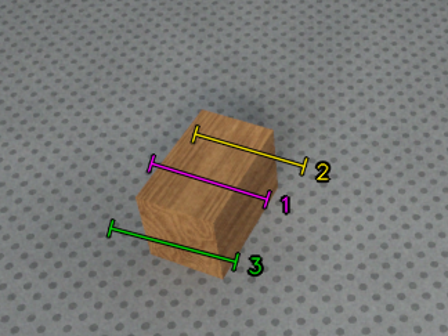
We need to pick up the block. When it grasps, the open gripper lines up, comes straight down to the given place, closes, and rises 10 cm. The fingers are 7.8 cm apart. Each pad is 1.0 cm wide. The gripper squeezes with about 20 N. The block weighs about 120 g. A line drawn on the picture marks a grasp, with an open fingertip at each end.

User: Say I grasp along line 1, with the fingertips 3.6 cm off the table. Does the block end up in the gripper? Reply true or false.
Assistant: true
